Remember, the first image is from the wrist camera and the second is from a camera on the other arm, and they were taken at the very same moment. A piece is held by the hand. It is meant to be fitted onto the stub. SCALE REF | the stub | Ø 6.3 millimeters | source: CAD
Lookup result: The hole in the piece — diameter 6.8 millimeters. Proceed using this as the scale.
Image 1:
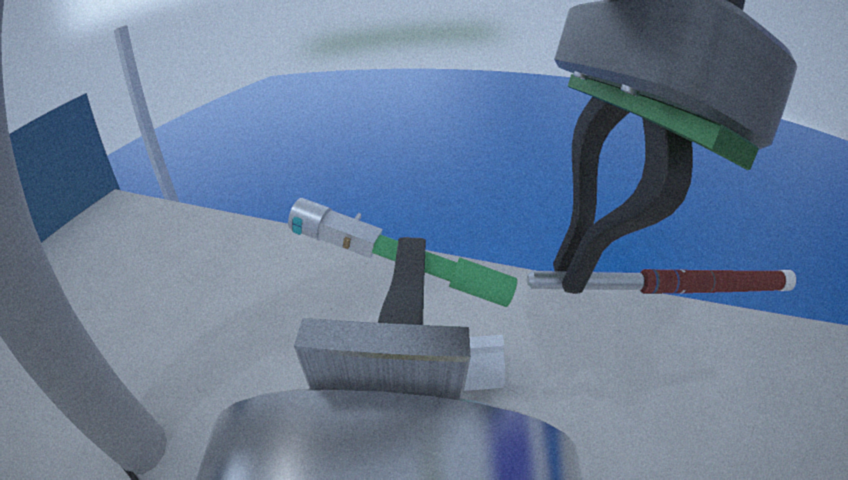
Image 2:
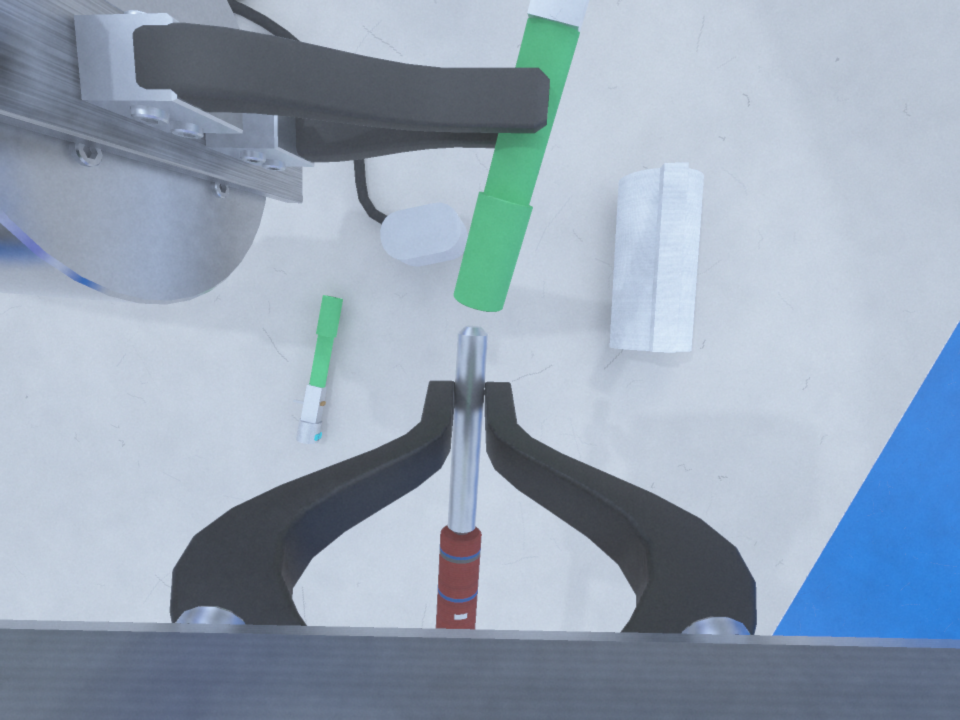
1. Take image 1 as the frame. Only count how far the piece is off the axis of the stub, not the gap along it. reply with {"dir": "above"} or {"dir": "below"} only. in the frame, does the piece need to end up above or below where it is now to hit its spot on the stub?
{"dir": "above"}

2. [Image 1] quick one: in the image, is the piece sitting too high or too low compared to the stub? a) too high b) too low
b

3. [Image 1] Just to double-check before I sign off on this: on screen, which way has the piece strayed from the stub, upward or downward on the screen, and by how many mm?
Downward, 5 mm

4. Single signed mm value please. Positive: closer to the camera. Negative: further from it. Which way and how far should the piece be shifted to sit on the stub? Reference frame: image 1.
4

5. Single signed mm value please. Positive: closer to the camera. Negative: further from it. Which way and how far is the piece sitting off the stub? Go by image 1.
-4

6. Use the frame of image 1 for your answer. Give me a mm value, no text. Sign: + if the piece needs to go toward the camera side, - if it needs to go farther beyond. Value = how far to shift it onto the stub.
4

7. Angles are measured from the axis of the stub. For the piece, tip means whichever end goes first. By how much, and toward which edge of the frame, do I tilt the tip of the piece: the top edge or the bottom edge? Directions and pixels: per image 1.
18° toward the top edge
